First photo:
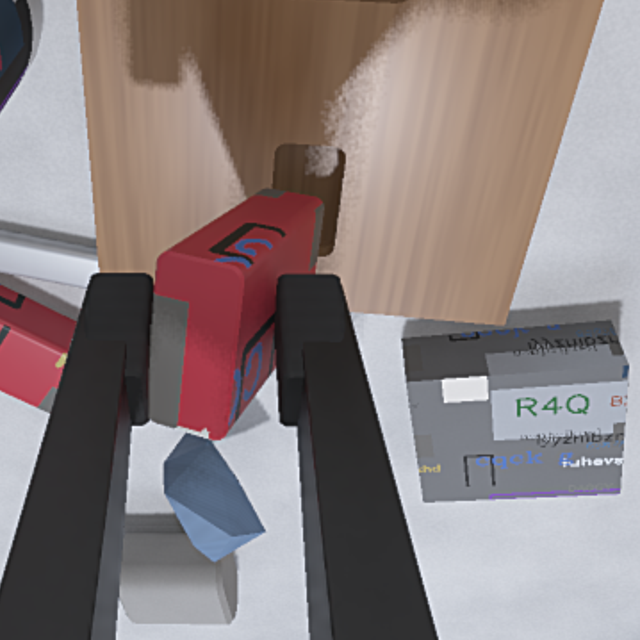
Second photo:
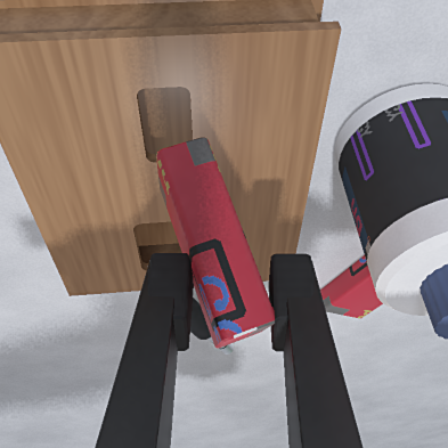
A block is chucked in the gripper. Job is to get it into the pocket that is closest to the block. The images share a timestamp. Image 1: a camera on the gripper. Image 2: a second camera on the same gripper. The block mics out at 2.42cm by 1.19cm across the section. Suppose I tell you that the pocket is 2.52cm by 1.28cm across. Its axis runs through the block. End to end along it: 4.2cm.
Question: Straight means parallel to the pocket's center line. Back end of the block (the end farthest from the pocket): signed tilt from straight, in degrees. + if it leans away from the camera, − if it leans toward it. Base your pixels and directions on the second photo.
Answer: 21°
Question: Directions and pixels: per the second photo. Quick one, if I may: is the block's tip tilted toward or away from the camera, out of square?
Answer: Toward
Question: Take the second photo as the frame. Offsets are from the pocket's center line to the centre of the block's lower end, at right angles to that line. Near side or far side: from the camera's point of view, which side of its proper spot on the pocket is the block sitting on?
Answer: Near side
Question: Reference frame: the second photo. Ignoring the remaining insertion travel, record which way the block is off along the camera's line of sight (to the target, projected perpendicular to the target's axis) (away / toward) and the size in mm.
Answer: Toward, 2 mm
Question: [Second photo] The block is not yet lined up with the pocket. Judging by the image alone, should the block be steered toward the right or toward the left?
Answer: Toward the left
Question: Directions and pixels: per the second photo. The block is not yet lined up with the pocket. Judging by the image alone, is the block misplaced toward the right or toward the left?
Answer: Toward the right
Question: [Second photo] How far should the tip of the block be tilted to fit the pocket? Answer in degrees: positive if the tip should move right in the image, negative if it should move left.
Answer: +16°
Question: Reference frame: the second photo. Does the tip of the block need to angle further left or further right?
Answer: Further right
